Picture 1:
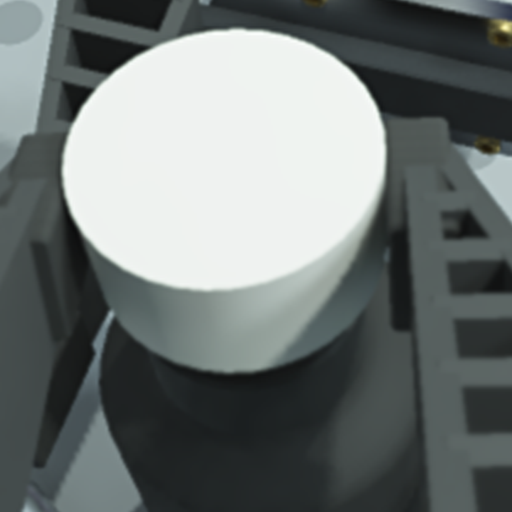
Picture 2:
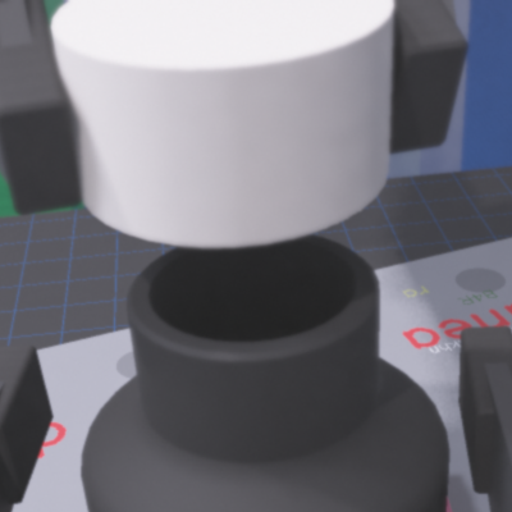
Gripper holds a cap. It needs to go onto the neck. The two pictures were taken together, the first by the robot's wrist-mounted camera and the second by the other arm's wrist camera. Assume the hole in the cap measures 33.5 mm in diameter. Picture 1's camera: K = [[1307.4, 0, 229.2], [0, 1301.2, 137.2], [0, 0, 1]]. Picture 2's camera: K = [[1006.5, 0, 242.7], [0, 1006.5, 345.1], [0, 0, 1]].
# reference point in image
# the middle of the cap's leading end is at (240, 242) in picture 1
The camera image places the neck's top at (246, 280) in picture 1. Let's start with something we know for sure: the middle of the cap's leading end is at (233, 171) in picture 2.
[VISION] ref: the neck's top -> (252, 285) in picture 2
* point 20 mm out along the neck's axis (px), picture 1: (230, 205)
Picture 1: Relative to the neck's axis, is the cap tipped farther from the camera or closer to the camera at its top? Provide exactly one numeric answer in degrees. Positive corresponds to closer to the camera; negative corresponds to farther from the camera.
-2
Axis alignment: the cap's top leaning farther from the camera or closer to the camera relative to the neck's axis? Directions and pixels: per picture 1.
farther
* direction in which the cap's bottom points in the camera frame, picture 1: [0.11, 0.60, 0.79]
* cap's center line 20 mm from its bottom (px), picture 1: (222, 151)
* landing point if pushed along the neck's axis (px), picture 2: (241, 277)
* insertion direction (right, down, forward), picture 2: [0.07, 0.83, 0.55]
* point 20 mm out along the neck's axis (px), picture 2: (241, 140)
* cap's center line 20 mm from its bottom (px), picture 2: (222, 9)
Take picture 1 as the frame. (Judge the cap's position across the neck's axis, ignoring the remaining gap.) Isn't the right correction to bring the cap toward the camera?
No
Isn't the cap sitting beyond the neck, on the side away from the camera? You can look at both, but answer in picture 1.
No
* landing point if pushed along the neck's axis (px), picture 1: (252, 296)
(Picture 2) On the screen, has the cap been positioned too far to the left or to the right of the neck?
It has been positioned too far to the left.
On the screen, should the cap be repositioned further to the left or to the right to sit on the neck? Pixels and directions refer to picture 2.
It should be repositioned further to the right.
